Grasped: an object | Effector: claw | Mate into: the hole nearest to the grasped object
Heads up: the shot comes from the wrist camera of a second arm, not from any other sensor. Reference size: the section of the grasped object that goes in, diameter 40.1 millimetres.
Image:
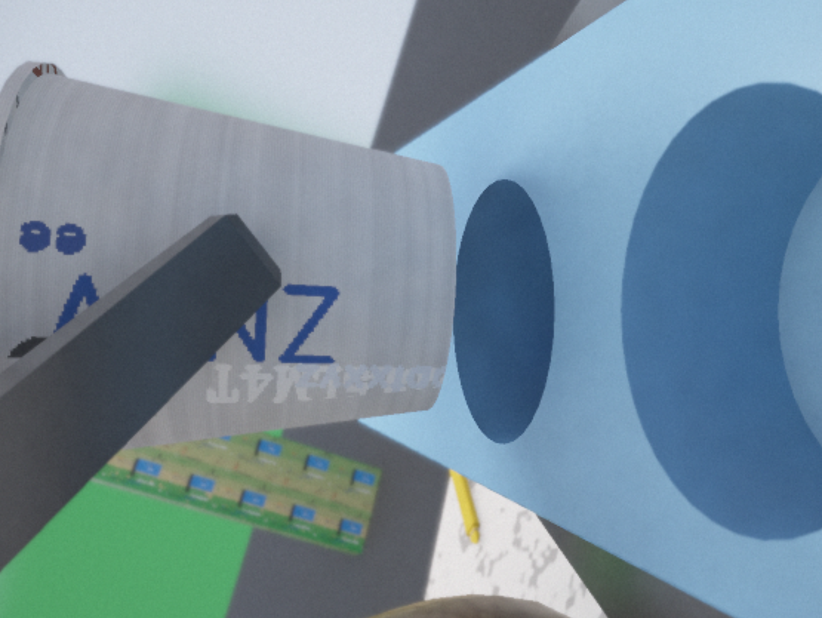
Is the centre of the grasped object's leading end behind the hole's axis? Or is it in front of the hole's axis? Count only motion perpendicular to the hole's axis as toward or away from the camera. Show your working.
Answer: Leading end at (430, 287), hole at (496, 311)
Gap along the axis ≈ 10.7 mm
Pushed straight in, it lands at (490, 288)
Its miss has a component of 6.2 px away from the viewer
Scale that way ≈ 2.25 px/mm
Offset = 6.2 / 2.25 = 2.8 mm
Answer: behind
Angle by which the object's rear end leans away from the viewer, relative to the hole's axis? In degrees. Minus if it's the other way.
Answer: 7
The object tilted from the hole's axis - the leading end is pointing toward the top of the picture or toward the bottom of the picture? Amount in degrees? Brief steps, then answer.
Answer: Leading end at (430, 287)
50 mm back along its center line: (103, 270)
If it were straight, that would be at (98, 281)
The difference has a component of 11.3 px toward the top of the picture
At about 6.8 px/mm, that's 11.3 / 6.8 = 1.7 mm
Its rear end leans asin(1.7 / 50) = 2° that way, so its leading end points toward the bottom of the picture
Answer: down, 2°
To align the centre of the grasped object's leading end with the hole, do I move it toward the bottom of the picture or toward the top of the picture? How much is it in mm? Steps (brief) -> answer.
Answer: Leading end at (430, 287), hole at (496, 311)
Gap along the axis ≈ 10.7 mm
Pushed straight in, it lands at (490, 288)
Its miss has a component of 22.6 px toward the top of the picture
Scale that way ≈ 5.97 px/mm
Offset = 22.6 / 5.97 = 3.8 mm
Answer: down, 3.8 mm
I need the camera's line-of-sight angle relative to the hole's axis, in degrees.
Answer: 68°
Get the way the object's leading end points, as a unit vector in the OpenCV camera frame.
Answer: [0.97, 0.05, 0.23]
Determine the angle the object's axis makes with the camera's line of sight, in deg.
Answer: 80°
